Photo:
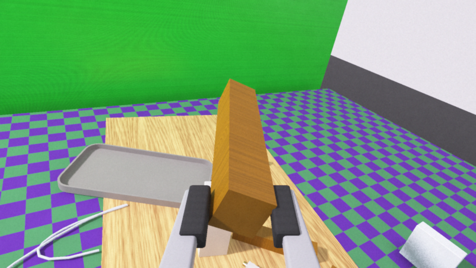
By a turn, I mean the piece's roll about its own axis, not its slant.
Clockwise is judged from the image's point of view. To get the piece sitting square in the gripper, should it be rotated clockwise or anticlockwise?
Anticlockwise
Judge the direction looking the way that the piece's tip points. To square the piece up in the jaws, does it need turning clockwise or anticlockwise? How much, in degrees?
26 deg anticlockwise
